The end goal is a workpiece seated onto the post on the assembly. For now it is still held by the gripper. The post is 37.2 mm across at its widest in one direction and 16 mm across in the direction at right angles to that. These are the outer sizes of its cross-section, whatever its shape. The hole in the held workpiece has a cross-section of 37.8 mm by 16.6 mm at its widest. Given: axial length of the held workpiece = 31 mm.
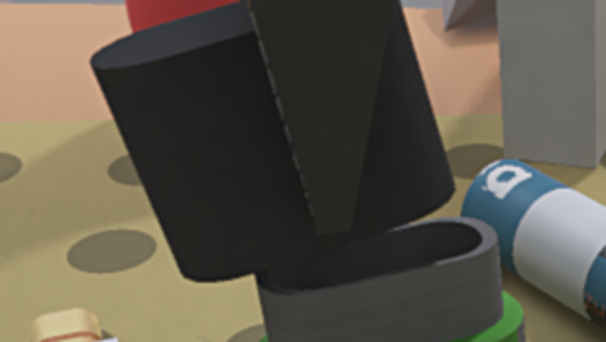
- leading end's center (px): (319, 226)
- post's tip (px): (378, 254)
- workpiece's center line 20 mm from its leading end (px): (272, 97)
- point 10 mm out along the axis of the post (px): (368, 192)
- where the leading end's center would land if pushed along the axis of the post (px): (325, 261)
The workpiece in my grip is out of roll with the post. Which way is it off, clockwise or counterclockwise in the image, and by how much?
Clockwise, by 8°.
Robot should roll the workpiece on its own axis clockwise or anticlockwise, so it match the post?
anticlockwise
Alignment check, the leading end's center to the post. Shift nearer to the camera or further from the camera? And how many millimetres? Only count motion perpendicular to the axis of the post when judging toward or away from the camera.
0.1 mm further
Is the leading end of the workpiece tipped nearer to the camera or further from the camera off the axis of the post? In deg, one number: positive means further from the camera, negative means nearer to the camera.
-3
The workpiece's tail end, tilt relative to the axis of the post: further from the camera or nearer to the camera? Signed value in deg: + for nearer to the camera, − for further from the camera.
-3
